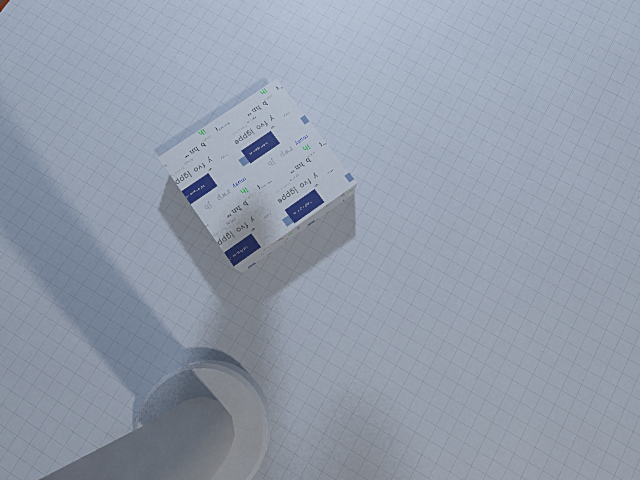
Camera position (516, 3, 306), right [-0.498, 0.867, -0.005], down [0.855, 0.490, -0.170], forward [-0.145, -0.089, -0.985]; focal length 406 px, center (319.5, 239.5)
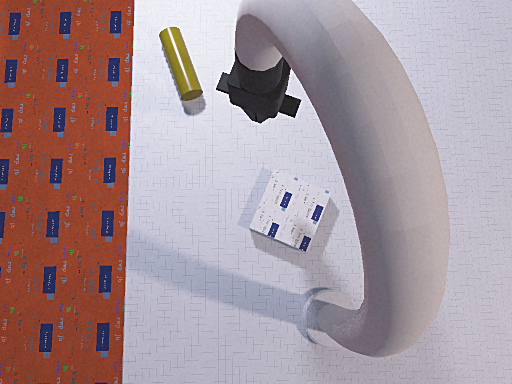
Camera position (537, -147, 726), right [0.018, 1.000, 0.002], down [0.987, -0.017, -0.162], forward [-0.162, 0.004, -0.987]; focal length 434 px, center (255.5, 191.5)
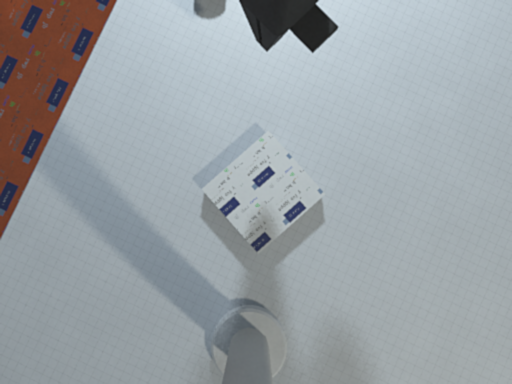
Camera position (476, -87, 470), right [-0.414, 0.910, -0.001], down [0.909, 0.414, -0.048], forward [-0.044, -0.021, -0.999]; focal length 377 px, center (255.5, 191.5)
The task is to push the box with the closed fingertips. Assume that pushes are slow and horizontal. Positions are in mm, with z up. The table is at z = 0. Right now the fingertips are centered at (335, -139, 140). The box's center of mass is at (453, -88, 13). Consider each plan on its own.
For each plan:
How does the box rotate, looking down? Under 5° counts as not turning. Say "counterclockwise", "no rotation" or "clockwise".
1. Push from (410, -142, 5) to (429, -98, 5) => clockwise
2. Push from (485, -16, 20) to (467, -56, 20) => no rotation
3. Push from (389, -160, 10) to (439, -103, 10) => no rotation
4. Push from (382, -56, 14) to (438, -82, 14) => no rotation
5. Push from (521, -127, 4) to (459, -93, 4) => no rotation
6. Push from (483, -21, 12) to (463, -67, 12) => no rotation
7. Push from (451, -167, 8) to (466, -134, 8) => counterclockwise
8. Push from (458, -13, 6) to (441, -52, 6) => counterclockwise
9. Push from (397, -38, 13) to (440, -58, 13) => clockwise
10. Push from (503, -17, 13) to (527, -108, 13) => clockwise
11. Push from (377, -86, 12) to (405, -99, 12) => counterclockwise
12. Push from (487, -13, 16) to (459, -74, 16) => no rotation
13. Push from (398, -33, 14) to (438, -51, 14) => clockwise
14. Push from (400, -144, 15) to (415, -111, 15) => clockwise
